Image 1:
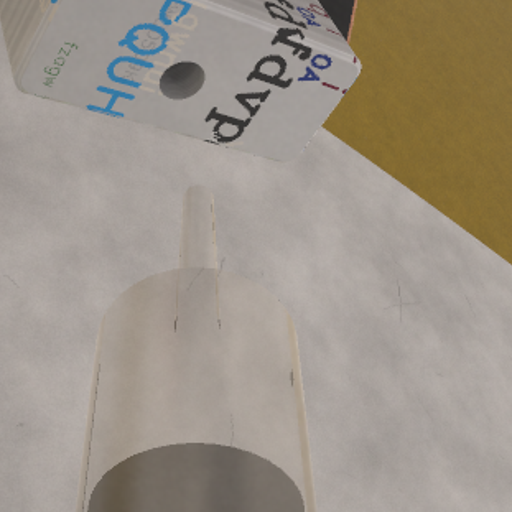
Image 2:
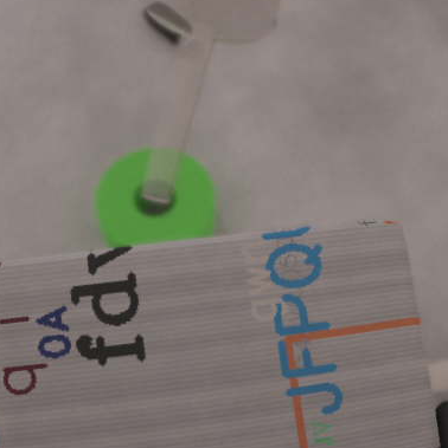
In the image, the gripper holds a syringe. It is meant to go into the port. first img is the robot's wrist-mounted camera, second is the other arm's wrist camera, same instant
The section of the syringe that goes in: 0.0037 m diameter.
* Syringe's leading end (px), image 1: (198, 198)
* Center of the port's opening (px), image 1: (182, 80)
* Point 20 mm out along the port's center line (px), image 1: (244, 218)
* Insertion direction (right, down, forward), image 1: [-0.29, -0.75, 0.59]
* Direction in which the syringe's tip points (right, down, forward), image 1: [-0.02, -0.62, 0.78]
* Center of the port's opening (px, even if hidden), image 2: (205, 259)
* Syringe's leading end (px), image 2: (155, 198)
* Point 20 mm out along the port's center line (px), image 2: (179, 61)
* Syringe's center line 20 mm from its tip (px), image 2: (201, 30)
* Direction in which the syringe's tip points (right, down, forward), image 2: [-0.21, 0.96, -0.18]
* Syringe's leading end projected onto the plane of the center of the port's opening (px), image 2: (165, 280)
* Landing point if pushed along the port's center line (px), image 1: (175, 143)

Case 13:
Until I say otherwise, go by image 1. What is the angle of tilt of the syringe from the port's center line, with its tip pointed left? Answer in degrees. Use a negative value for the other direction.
-11

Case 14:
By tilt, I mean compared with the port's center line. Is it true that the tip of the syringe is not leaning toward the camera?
Yes

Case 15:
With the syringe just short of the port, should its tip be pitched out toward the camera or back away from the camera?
Out toward the camera

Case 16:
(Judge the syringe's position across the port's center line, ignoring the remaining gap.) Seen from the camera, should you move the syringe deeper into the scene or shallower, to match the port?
Shallower

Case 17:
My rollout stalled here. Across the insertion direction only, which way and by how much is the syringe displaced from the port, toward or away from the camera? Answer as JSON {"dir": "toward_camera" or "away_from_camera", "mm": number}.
{"dir": "away_from_camera", "mm": 7.5}

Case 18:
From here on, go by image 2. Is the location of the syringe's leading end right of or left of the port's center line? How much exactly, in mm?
Left, 3.9 mm
